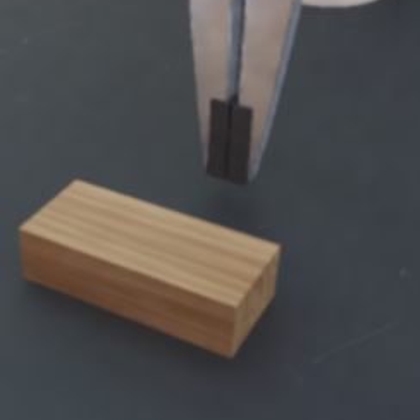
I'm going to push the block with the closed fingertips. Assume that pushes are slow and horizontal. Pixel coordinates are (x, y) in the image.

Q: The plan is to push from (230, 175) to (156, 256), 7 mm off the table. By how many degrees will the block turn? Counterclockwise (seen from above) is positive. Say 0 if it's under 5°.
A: 0
